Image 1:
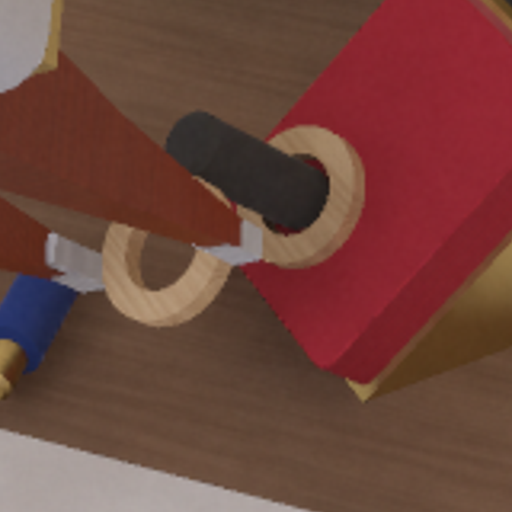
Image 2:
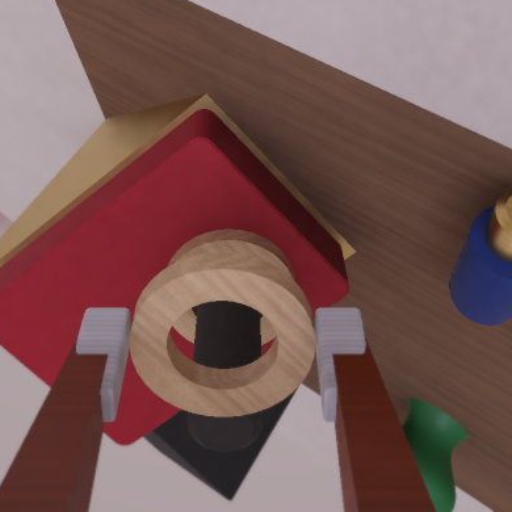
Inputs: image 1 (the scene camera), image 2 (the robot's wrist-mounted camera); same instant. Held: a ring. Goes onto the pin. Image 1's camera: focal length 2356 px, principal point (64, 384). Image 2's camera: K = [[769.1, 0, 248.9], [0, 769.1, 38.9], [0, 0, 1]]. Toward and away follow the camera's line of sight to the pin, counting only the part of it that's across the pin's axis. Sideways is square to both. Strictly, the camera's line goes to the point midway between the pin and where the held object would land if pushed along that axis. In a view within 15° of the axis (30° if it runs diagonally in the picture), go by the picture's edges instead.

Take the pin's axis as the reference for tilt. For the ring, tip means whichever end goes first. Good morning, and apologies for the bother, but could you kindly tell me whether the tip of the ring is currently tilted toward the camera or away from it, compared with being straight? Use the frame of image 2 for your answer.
Toward

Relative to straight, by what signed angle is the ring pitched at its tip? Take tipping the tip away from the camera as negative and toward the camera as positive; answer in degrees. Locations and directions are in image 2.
+1.6°

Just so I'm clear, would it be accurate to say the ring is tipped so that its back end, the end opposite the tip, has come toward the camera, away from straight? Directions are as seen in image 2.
No

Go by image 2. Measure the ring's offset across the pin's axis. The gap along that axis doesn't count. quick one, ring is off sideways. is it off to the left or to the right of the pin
to the left

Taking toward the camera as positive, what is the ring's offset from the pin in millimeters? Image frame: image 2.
27.6 mm

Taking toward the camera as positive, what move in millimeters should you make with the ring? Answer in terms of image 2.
-27.6 mm
